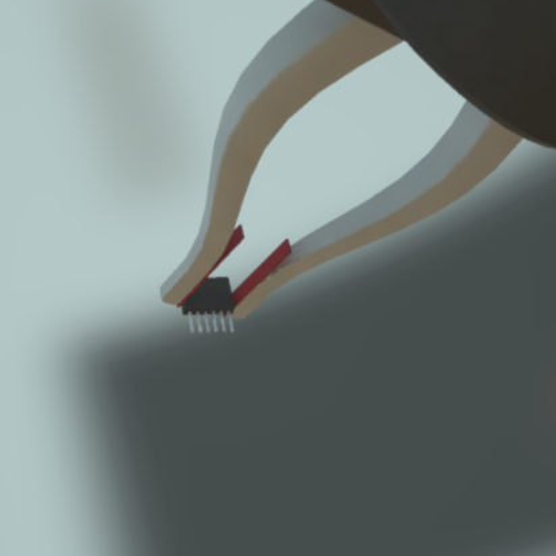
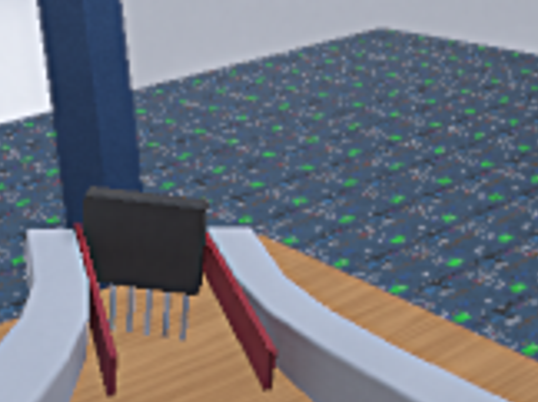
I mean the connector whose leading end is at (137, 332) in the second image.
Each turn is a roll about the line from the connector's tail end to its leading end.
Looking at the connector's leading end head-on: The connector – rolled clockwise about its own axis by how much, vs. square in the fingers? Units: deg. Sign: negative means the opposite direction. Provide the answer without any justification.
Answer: -21

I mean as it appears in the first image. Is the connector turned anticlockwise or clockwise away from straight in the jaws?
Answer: Anticlockwise
